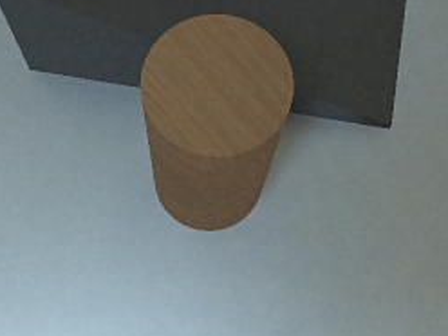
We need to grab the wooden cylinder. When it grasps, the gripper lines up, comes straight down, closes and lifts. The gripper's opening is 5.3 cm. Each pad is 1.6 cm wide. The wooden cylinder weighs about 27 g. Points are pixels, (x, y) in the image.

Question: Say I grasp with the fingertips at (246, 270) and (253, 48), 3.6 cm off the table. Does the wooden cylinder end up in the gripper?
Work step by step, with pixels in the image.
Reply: Way in: clear.
The fingers overlap it by 2.8 cm from their tips.
Width at the pads: 2.9 cm
Once gripped, the pads press on it head-on.
Weight: about 27 g
Center of mass: (212, 138), 0.9 cm horizontally from the middle of where it's gripped
The pads can hold that.
Answer: Yes.
